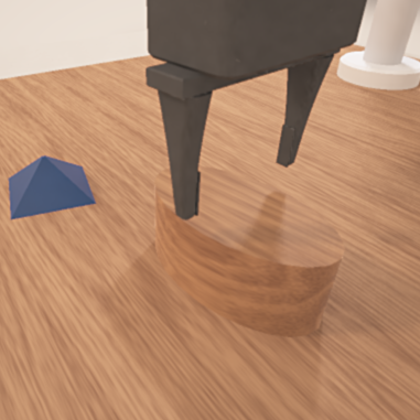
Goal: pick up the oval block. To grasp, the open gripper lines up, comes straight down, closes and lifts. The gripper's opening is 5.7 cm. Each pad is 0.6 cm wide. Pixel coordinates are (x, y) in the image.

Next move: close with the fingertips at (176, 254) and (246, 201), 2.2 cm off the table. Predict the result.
It's held firmly, and lifts cleanly.
